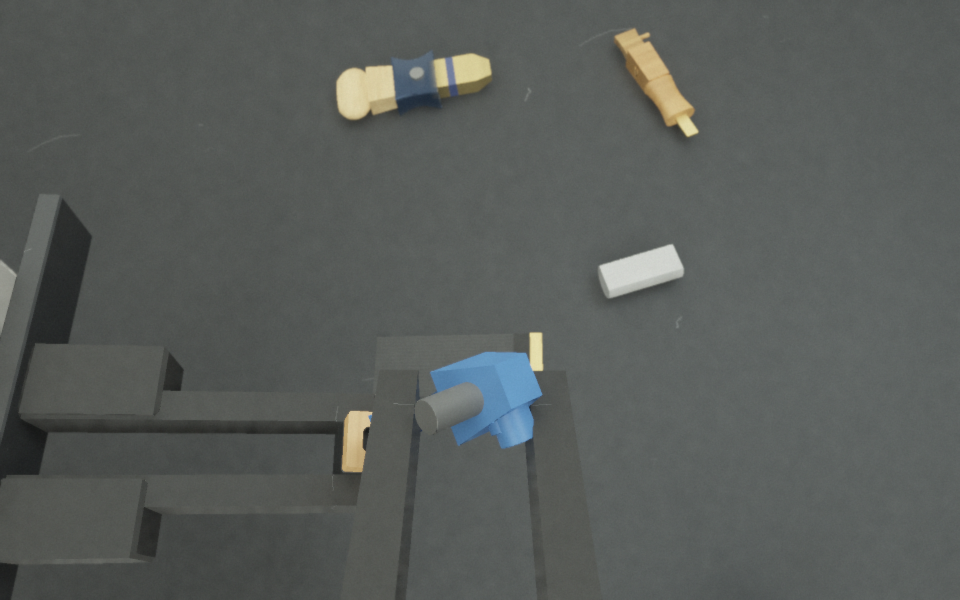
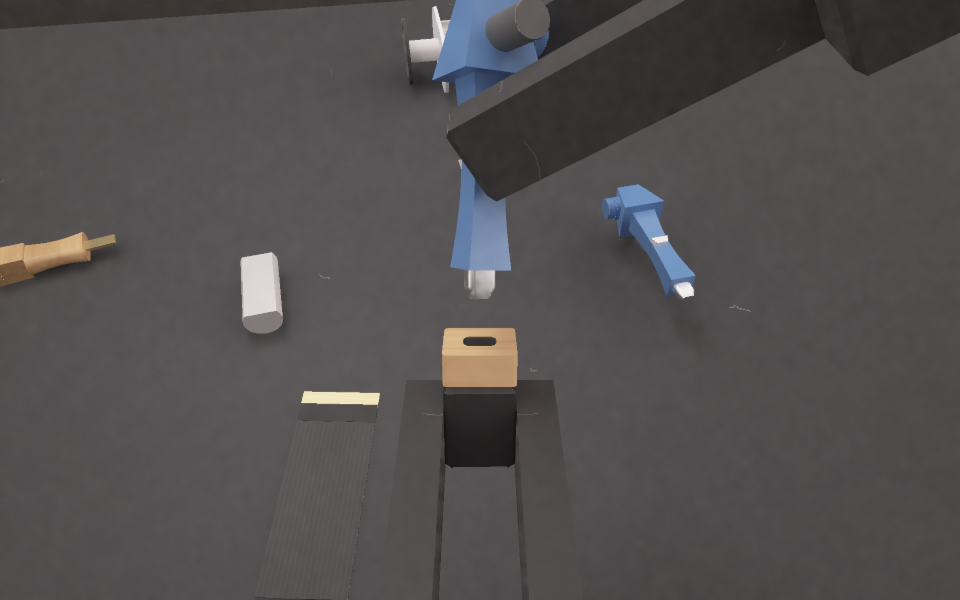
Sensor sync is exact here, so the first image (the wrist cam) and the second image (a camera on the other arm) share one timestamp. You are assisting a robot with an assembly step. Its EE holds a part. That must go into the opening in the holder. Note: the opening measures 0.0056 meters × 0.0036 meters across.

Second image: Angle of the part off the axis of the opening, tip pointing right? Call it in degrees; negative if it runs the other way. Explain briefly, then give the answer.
Tip at [479, 298]
30 mm back along its center line: [484, 120]
If it were straight, that would be at [478, 120]
The difference has a component of 5.9 px right
At about 6.2 px/mm, that's 5.9 / 6.2 = 1.0 mm
Its tail end leans asin(1.0 / 30) = 2° that way, so its tip points left
Answer: -2
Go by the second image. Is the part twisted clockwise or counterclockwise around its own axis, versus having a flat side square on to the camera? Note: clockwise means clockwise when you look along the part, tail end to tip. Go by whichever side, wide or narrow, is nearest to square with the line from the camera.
Counterclockwise
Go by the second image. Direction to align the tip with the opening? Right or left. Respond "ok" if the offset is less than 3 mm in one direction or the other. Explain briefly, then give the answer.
Tip at [479, 298], opening at [479, 341]
Gap along the axis ≈ 8.2 mm
Pushed straight in, it lands at [479, 341]
Its miss has a component of 0.1 px left
Scale that way ≈ 5.64 px/mm
Offset = 0.1 / 5.64 = 0.0 mm
Answer: ok
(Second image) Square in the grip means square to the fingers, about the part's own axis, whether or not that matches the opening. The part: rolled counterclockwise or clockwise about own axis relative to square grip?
Counterclockwise
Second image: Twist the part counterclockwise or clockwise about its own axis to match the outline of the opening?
Clockwise
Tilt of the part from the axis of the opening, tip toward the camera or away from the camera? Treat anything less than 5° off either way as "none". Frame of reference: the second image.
Toward
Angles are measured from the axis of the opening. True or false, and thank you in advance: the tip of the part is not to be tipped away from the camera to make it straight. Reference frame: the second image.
False
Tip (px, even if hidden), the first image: [378, 431]
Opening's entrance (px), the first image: [371, 439]
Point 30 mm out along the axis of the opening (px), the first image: [400, 406]
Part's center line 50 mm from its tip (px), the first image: [517, 380]
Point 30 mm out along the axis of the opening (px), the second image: [479, 173]
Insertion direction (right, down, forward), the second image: [0.00, 0.92, 0.40]
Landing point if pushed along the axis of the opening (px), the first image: [371, 439]
